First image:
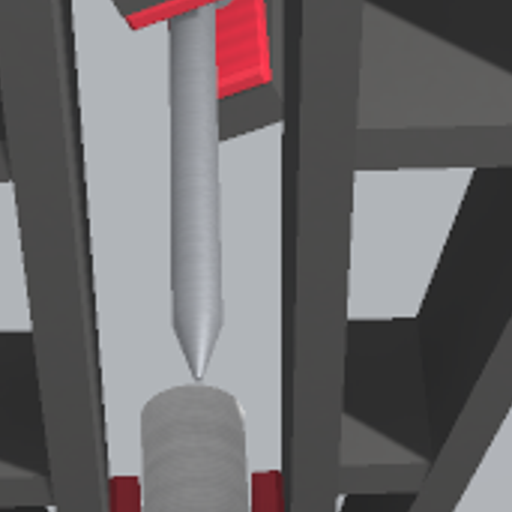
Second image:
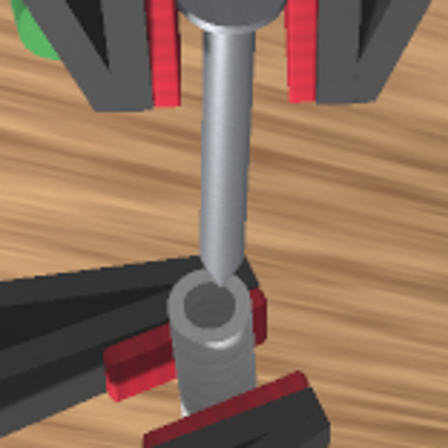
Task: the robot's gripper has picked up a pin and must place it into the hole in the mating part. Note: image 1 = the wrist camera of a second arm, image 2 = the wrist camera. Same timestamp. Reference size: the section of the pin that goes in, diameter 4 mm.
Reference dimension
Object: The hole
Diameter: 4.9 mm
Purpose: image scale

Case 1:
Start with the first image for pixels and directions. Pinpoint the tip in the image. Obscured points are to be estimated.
(198, 379)

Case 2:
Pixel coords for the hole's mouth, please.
(192, 417)

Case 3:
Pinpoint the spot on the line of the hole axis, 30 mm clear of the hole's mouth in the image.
(179, 129)

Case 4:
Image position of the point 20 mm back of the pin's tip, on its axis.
(195, 197)

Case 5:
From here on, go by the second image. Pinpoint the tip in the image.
(221, 283)

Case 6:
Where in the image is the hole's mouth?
(209, 305)

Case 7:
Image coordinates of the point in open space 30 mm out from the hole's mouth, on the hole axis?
(192, 140)

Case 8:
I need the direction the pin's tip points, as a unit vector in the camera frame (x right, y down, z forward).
[-0.04, 0.56, 0.83]

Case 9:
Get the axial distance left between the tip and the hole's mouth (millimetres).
4.5

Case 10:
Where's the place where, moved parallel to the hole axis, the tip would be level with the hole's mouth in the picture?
(223, 306)

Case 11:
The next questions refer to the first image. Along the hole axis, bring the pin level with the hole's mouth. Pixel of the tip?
(200, 426)

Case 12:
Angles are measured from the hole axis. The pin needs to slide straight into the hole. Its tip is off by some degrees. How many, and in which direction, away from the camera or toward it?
3 degrees, toward the camera.

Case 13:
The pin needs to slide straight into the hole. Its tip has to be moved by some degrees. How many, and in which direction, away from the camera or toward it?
3 degrees, away from the camera.

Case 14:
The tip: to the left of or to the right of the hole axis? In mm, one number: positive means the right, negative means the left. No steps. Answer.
0.6

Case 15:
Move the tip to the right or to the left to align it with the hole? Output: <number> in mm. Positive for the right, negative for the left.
-0.6

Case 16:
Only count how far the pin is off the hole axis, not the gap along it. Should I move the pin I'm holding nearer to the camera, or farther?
I should move it nearer.

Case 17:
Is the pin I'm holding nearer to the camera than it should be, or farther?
It's farther than it should be.

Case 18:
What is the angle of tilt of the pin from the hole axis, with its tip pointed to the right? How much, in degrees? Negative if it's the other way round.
-1

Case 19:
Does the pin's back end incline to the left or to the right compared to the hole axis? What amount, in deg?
1° right

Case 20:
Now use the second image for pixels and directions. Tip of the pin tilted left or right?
Left

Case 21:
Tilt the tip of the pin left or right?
Right
